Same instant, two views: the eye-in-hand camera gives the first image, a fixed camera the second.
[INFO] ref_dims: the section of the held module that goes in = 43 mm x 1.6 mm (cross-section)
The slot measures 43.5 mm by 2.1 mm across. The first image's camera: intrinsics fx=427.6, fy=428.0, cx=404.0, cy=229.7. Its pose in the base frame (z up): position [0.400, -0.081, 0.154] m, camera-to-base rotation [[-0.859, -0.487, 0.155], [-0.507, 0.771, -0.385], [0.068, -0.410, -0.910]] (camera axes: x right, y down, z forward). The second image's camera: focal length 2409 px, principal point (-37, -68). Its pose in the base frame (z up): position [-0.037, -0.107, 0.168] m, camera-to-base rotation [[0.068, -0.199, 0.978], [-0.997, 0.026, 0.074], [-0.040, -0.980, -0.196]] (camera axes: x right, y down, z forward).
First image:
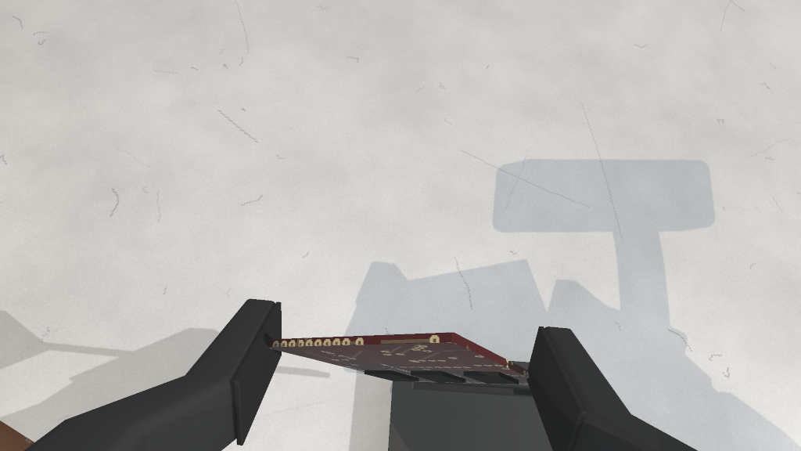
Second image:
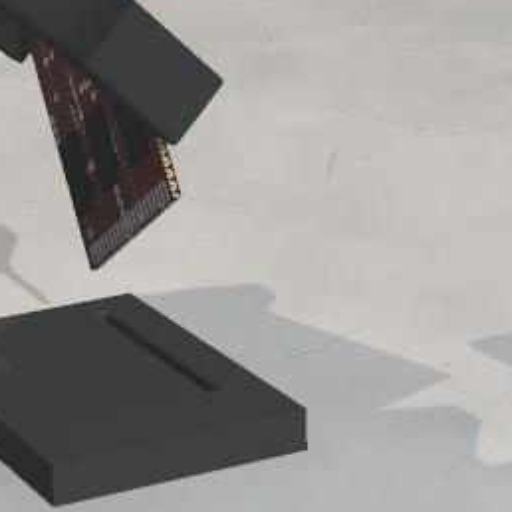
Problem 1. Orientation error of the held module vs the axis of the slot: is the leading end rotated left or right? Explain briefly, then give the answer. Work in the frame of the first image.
Leading end at (467, 380)
50 mm back along its center line: (367, 347)
If it were straight, that would be at (524, 355)
The difference has a component of 149.6 px left
At about 5.3 px/mm, that's 149.6 / 5.3 = 28.2 mm
Its back end leans asin(28.2 / 50) = 34° that way, so its leading end points right
Final answer: Right
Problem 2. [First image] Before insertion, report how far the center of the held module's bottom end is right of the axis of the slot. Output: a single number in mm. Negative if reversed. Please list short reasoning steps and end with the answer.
Leading end at (467, 380), slot at (480, 388)
Gap along the axis ≈ 19.1 mm
Pushed straight in, it lands at (456, 385)
Its miss has a component of 24.0 px left
Scale that way ≈ 3.03 px/mm
Offset = 24.0 / 3.03 = 7.9 mm
Final answer: -7.9
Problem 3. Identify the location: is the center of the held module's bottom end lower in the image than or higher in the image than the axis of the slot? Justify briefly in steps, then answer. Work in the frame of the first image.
Leading end at (467, 380), slot at (480, 388)
Gap along the axis ≈ 19.1 mm
Pushed straight in, it lands at (456, 385)
Its miss has a component of 2.6 px up in the image
Scale that way ≈ 3.27 px/mm
Offset = 2.6 / 3.27 = 0.8 mm
Final answer: Higher
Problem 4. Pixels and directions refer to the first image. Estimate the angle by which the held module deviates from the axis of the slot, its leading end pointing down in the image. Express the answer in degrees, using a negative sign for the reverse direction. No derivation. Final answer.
3
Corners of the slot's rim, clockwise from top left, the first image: (414, 380), (545, 389), (546, 396), (413, 387)
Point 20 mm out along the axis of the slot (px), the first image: (496, 383)
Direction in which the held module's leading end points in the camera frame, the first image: [0.51, 0.40, 0.77]
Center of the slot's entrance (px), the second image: (156, 349)
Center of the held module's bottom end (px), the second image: (134, 235)
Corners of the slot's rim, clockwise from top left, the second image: (96, 312), (107, 310), (220, 388), (209, 390)
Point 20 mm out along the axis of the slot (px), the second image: (153, 243)
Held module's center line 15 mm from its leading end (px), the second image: (112, 158)
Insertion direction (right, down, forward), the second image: [0.04, 0.98, 0.20]
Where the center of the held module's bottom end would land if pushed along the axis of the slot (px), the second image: (137, 334)
